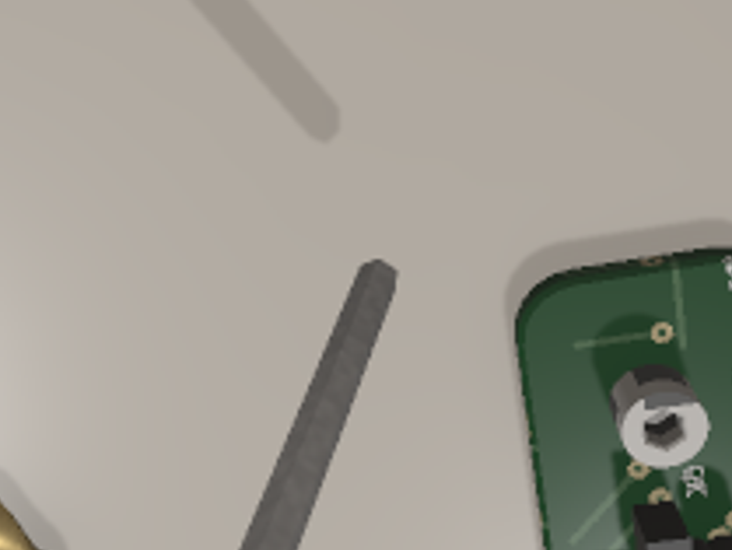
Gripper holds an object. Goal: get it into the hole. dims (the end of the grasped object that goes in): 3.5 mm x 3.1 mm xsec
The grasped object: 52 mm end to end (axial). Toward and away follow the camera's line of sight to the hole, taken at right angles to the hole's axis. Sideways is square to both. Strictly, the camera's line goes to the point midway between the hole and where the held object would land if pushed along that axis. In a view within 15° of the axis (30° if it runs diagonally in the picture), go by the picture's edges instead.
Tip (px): [379, 274]
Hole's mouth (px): [665, 430]
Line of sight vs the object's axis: 34°
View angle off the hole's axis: 33°
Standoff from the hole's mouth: 2 mm
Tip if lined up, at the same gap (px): [670, 441]

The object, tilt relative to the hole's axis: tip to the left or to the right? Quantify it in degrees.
Right, 17°

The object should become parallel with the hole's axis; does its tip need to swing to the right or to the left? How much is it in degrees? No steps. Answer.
Left, 17°

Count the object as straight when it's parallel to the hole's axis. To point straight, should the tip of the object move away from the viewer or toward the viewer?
away

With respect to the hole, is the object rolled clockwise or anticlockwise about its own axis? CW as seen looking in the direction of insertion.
Clockwise

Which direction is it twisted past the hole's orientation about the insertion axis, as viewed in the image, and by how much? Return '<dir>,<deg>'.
clockwise,9

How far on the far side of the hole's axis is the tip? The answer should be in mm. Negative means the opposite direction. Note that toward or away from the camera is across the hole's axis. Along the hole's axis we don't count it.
-23

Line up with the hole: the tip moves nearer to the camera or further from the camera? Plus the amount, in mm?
Further, 23 mm
